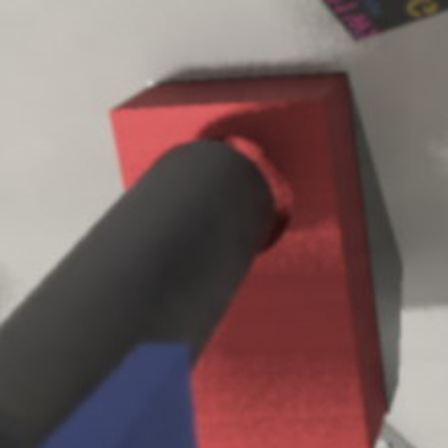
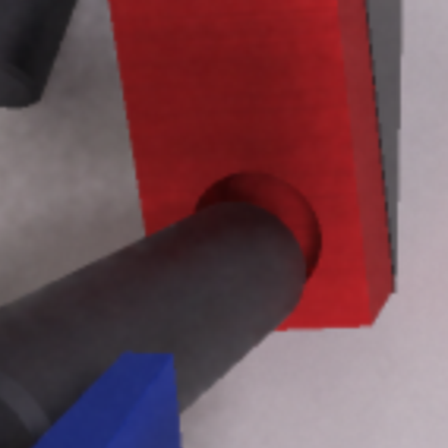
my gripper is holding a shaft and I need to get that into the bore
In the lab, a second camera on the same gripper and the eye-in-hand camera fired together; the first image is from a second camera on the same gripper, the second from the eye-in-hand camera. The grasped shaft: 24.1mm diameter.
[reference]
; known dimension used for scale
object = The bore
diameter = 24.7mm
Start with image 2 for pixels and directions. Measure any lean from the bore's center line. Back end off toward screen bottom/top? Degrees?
Toward screen top, 2.9°

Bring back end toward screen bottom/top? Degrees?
Toward screen bottom, 2.9°

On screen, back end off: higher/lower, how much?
Higher, 2.9°

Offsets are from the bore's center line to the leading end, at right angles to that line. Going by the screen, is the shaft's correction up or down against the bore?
The correction is up on the screen.
